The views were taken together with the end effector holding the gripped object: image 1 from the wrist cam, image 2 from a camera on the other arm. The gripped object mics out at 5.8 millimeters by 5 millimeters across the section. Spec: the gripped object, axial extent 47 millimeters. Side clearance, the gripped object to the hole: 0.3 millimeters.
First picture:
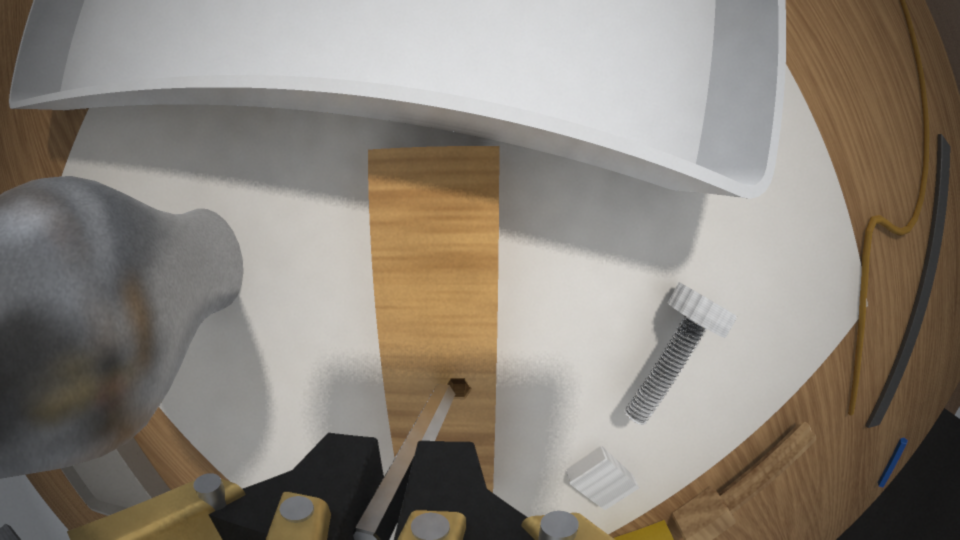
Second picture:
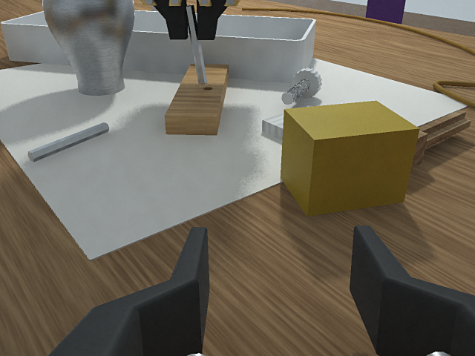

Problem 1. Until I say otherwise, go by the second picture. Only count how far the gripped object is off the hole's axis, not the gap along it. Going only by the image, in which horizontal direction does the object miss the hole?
Leftward
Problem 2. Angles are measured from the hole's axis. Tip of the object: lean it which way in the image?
Left
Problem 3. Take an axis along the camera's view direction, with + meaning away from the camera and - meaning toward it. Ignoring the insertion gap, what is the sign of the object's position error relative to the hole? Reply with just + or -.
+
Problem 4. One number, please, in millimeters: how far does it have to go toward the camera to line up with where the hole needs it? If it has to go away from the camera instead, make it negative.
+1.0 mm
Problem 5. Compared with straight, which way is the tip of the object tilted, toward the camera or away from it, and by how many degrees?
Toward the camera, 4.6°
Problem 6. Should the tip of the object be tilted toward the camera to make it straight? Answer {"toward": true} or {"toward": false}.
{"toward": false}
